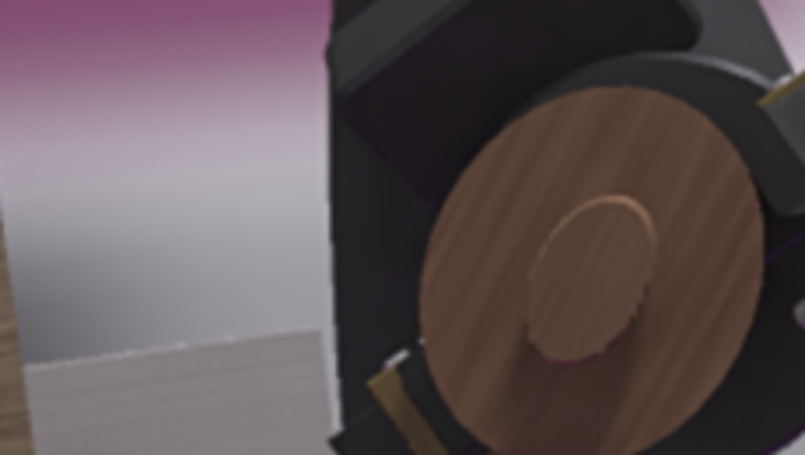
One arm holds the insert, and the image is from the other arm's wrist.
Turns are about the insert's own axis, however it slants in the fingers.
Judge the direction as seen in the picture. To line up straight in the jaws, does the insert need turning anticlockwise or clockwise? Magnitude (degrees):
clockwise, 27°
